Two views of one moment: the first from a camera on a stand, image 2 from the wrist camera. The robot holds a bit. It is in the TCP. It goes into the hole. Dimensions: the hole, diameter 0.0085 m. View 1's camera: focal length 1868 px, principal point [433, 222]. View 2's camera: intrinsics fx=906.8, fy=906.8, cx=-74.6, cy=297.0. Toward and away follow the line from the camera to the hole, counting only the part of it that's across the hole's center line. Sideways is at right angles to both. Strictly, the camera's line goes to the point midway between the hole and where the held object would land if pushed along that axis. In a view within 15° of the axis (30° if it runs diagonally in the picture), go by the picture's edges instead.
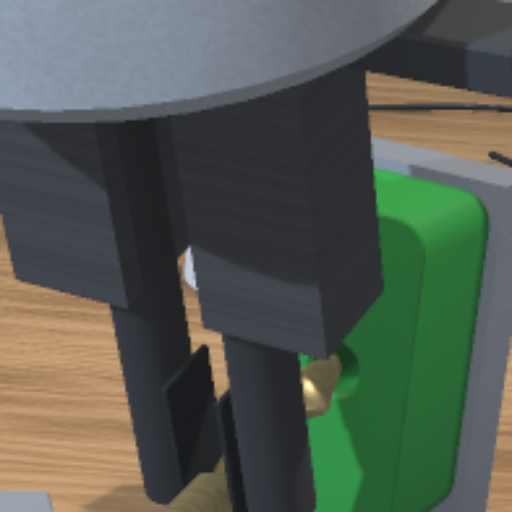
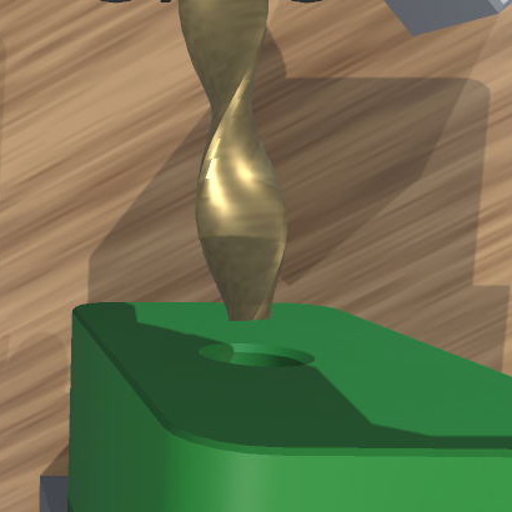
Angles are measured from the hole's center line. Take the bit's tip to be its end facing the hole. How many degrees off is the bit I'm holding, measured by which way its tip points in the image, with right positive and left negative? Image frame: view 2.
8°
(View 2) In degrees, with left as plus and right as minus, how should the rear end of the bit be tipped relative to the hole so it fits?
-8°
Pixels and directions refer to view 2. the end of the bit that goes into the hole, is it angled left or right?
right
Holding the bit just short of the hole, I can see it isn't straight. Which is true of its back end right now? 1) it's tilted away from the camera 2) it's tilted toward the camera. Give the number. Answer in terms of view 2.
1
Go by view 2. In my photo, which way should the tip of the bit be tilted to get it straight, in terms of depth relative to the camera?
Away from the camera
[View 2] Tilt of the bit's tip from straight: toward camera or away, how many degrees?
Toward, 8°
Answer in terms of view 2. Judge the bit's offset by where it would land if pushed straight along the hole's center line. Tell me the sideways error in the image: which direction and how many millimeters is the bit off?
Left, 0.7 mm
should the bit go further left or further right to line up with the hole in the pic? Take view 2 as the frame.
further right
